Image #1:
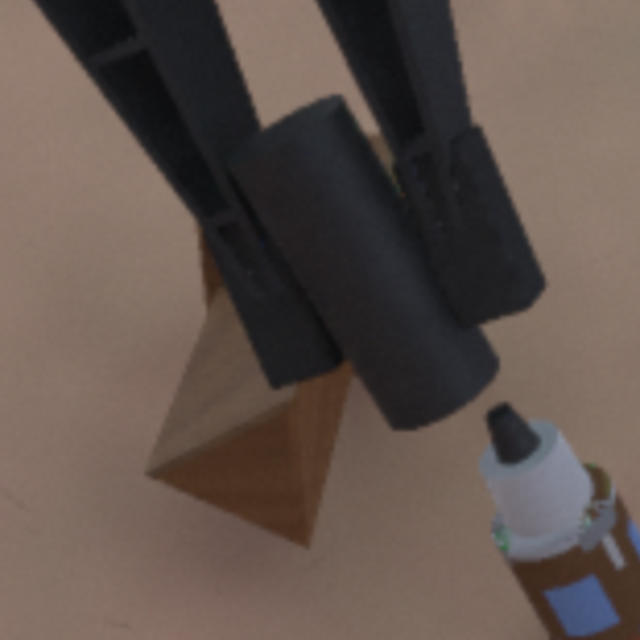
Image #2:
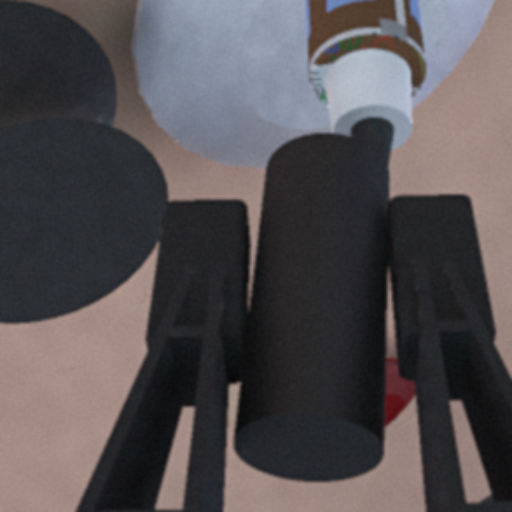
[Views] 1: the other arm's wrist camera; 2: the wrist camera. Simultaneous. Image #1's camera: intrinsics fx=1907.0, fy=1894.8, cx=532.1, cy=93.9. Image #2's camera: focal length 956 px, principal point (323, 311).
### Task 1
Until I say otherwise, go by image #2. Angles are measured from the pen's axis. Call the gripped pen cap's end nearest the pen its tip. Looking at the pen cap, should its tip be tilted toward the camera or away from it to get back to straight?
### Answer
toward
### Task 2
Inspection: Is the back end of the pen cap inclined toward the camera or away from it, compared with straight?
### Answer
The back end is inclined 7.5° toward the camera.
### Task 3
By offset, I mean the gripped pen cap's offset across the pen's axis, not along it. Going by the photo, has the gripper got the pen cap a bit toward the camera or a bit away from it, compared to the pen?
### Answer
A bit toward the camera, 3.1 mm.
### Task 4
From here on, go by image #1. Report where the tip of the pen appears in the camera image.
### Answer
(498, 412)
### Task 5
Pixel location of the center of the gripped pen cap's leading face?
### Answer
(445, 393)
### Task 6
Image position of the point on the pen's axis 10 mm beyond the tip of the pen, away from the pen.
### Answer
(463, 349)
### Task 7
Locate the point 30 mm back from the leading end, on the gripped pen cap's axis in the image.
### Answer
(323, 193)
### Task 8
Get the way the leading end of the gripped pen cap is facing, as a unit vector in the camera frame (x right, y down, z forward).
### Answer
[0.48, 0.85, 0.23]
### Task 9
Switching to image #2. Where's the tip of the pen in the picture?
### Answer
(375, 167)
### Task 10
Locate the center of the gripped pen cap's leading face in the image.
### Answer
(327, 175)
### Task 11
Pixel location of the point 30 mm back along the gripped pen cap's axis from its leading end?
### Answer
(313, 375)
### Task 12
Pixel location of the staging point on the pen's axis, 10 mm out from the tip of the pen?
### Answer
(380, 230)
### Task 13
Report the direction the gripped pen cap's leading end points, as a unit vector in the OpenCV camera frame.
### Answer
[0.05, -0.82, 0.57]
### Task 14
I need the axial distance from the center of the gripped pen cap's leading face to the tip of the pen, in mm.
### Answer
3.0 mm
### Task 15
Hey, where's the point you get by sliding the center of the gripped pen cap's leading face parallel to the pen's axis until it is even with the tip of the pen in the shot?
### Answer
(326, 156)
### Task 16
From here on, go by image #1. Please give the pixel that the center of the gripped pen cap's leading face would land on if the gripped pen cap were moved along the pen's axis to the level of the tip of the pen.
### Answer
(455, 411)
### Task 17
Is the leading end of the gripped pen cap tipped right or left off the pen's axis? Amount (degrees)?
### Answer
Right, 1.7°
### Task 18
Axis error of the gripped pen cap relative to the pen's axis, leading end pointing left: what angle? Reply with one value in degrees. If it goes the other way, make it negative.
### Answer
-1.7
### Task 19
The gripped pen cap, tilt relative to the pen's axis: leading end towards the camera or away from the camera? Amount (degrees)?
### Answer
Towards, 8.9°
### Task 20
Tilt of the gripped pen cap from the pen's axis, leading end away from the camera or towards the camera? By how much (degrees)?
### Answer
Towards, 8.9°
